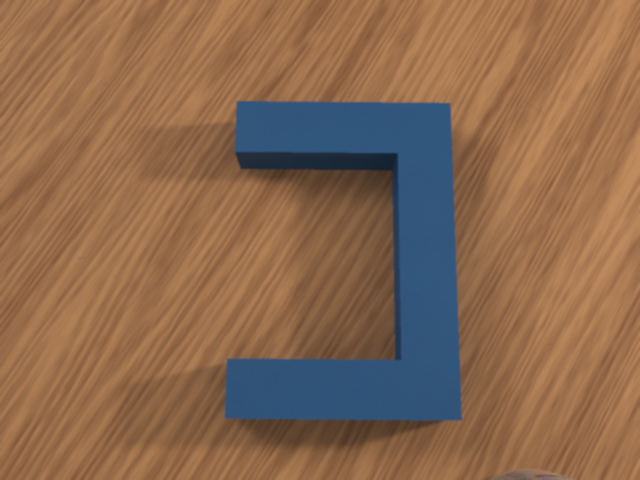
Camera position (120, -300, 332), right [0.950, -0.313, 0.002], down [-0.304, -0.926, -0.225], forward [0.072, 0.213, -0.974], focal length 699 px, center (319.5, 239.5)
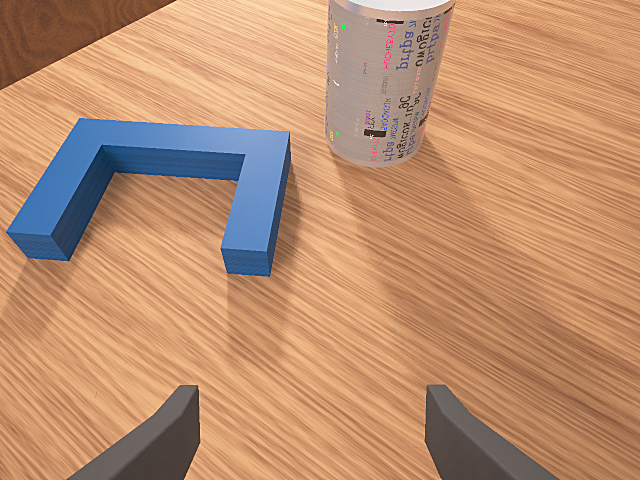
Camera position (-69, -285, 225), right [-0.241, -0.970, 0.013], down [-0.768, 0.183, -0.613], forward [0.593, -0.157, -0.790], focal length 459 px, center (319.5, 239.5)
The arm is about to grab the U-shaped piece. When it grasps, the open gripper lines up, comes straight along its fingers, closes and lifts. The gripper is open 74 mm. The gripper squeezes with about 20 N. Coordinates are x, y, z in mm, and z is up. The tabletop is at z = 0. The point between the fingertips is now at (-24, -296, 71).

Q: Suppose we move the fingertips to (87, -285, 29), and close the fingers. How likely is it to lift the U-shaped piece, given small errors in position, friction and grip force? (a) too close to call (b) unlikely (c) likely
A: b
